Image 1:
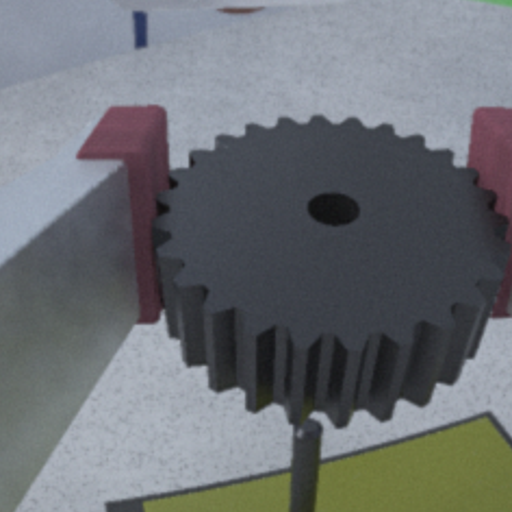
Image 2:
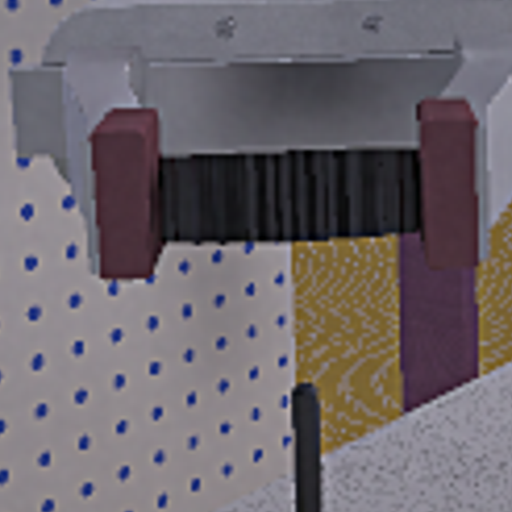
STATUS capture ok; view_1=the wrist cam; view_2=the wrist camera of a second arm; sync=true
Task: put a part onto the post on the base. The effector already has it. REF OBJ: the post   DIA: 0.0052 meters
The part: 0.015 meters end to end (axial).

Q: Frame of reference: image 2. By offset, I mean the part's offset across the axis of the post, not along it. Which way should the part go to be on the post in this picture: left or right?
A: right
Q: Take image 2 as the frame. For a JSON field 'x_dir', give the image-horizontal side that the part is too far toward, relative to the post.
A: left
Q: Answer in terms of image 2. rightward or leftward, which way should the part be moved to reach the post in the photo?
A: rightward
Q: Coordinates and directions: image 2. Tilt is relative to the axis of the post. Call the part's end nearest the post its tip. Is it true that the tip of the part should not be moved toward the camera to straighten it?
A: Yes
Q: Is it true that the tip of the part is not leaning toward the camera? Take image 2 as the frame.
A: No
